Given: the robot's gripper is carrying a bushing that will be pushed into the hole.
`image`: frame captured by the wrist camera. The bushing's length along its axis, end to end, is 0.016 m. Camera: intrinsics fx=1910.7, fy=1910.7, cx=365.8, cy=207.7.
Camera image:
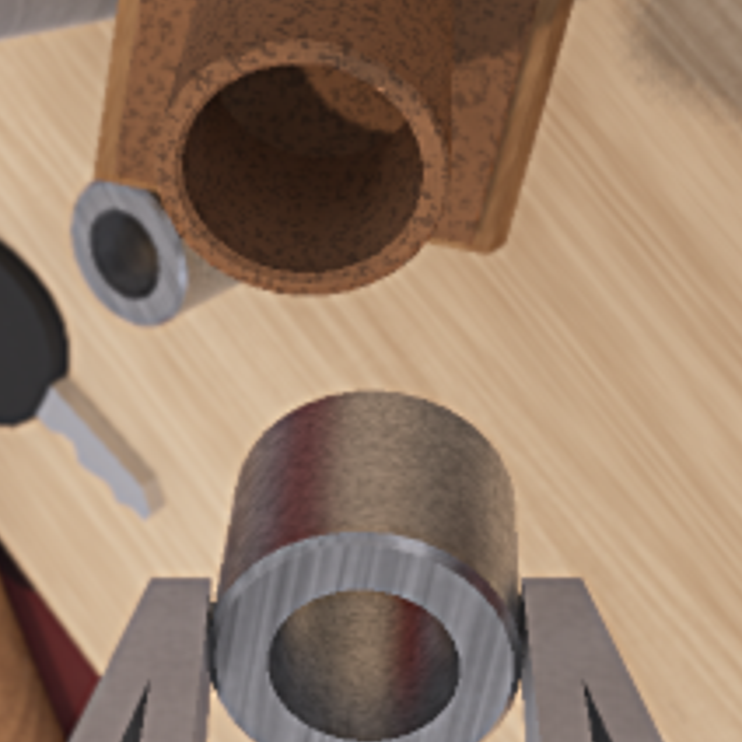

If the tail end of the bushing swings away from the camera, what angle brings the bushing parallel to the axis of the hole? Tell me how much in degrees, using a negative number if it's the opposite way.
5

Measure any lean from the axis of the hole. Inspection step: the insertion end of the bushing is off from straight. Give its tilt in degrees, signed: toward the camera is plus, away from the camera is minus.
-5°

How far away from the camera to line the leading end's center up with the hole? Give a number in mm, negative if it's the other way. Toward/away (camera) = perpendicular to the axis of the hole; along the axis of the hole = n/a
-3.7

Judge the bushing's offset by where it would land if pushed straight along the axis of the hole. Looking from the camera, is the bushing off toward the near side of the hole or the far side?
Far side
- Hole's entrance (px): (302, 175)
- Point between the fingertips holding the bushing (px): (366, 609)
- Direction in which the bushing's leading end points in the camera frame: [0.04, -0.45, 0.89]
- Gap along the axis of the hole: 35.8 mm
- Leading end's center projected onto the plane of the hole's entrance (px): (392, 224)
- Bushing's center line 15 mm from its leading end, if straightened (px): (364, 676)
